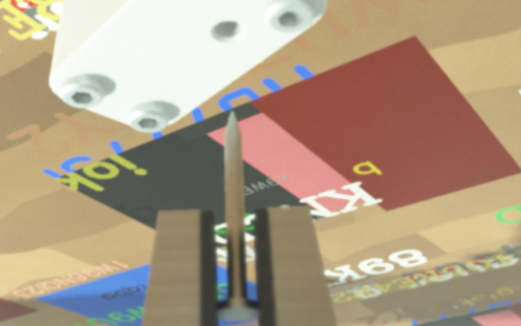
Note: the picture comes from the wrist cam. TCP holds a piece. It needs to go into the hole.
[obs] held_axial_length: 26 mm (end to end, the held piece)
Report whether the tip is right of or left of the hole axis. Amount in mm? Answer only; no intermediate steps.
Right, 0.1 mm
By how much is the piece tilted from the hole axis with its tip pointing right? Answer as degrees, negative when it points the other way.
+1
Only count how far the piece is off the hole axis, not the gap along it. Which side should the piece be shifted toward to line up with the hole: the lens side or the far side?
the lens side
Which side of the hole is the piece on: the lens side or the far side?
the far side
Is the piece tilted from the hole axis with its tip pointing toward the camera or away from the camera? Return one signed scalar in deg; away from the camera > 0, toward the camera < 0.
-1
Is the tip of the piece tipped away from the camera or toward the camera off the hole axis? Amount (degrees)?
Toward, 1°
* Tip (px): (232, 111)
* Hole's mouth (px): (228, 32)
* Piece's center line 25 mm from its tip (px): (237, 302)
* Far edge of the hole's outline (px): (228, 40)
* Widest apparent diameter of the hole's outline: 28 px
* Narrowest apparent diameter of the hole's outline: 18 px
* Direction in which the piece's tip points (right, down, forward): [-0.01, -0.78, 0.62]
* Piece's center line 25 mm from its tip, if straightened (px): (240, 301)
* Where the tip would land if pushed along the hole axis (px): (229, 43)
